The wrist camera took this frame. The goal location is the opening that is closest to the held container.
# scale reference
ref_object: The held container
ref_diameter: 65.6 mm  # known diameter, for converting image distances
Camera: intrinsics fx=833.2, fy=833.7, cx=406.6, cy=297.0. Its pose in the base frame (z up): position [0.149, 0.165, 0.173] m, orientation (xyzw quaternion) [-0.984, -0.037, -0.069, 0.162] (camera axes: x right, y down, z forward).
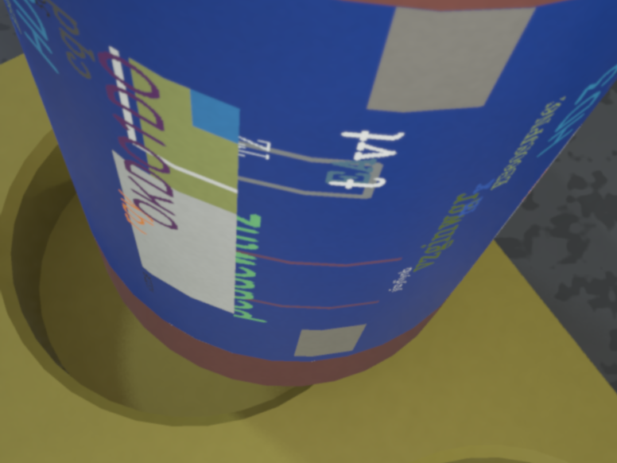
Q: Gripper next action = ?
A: Swing the held container's upper end 3.1 deg left, pivoting on its bottom. Shift the held container 0.0165 m left. Then slide it straight in.
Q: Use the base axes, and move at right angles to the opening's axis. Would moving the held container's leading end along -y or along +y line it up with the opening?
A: -y
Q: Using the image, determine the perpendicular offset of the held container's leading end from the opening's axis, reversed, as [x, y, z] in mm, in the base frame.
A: [-16.2, -3.4, 0.0]
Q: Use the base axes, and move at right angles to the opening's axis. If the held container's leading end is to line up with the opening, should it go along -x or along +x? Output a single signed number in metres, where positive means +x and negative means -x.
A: -0.0162
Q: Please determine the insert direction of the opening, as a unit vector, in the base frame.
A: [0.00, 0.00, -1.00]
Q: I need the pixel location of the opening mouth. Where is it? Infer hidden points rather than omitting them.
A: x=197, y=237
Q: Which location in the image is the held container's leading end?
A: x=286, y=213
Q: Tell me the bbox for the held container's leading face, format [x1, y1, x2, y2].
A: [111, 68, 449, 377]
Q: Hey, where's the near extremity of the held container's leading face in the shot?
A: x=305, y=376
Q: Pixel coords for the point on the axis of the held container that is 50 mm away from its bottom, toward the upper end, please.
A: x=313, y=50
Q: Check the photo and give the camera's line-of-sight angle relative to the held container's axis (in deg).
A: 24.7 deg
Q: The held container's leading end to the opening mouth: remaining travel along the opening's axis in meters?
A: 0.0082 m
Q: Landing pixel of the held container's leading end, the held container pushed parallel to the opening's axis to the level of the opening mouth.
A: x=286, y=230
